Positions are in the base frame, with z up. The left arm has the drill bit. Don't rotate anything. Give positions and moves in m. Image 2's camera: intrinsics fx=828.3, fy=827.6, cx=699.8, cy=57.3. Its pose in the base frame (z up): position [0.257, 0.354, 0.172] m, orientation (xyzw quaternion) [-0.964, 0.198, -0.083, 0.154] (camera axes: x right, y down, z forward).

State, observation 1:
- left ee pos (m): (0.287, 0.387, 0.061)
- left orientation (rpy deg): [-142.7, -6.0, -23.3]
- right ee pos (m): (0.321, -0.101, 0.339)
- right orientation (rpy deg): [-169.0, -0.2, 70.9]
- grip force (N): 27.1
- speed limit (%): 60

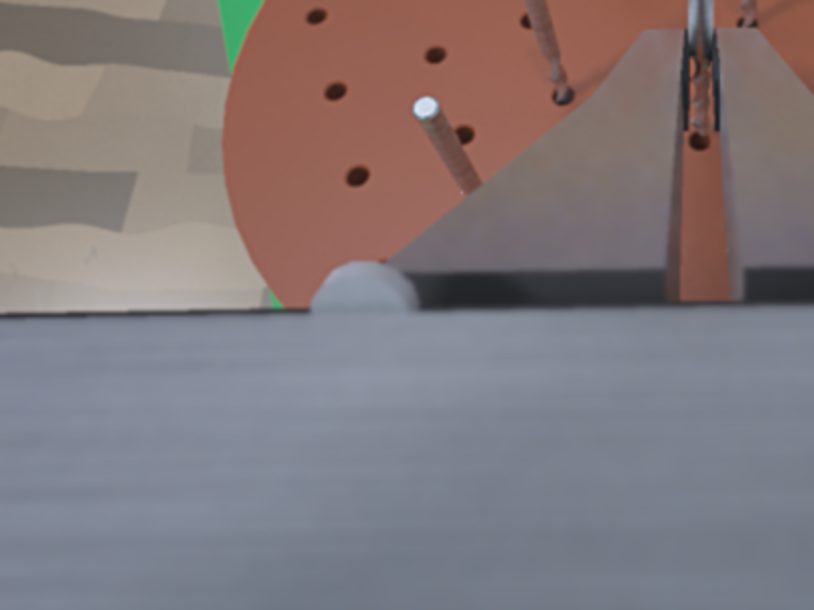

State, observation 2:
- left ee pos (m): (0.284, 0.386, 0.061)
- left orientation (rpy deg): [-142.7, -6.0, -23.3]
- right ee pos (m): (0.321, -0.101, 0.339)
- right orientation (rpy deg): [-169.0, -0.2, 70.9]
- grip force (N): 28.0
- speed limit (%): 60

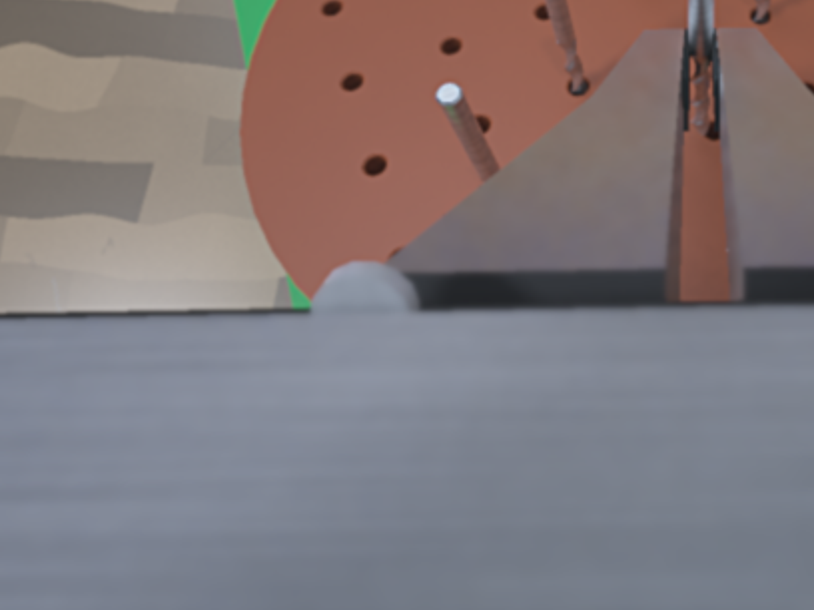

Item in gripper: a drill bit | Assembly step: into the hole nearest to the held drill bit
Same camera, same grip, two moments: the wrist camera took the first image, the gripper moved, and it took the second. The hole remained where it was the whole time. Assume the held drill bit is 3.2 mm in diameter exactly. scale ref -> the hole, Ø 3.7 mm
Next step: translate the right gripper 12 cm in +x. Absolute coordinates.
(0.441, -0.101, 0.339)
